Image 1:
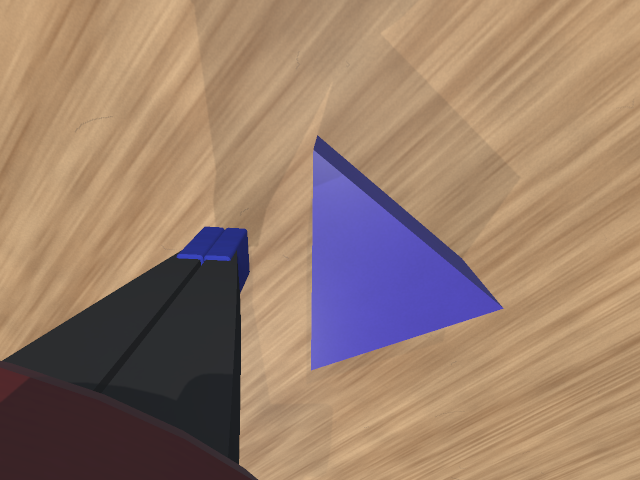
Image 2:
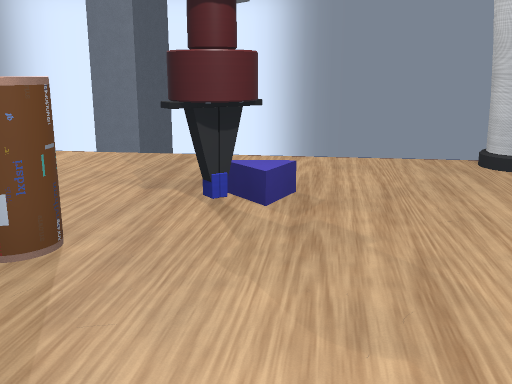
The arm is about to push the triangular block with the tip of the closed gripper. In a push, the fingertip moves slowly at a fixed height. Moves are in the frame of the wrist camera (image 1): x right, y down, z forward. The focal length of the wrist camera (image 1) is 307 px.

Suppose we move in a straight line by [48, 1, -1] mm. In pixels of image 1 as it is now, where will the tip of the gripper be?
[346, 253]

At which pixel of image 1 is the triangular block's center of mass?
[370, 262]

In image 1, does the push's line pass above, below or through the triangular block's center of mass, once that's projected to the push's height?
Through it

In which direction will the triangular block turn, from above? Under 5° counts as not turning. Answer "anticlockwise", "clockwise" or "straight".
straight

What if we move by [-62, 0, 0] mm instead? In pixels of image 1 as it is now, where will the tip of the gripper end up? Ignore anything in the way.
[71, 250]

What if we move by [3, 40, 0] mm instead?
[236, 350]
